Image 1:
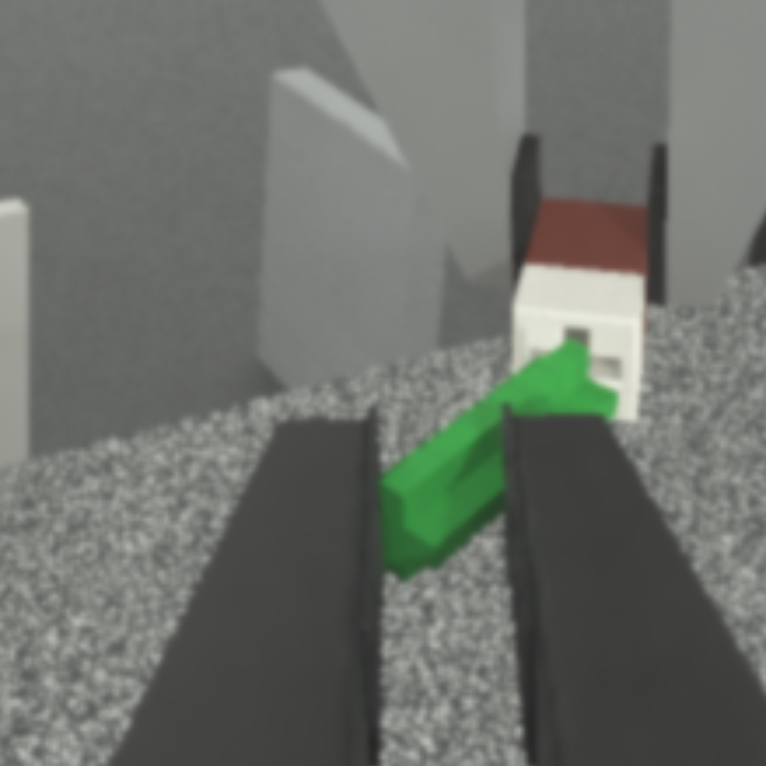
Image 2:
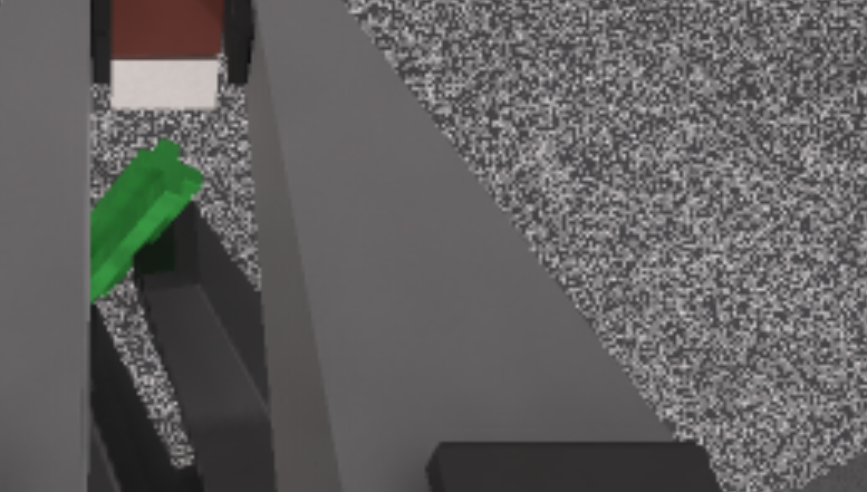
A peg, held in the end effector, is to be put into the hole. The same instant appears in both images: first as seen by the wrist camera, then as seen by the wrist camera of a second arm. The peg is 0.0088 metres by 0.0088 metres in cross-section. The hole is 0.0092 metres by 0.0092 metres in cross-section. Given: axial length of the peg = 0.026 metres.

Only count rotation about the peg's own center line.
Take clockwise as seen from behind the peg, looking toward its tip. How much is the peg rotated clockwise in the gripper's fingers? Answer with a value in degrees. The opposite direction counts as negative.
1

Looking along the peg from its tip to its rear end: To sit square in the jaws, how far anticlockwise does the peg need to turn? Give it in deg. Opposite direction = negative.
-1
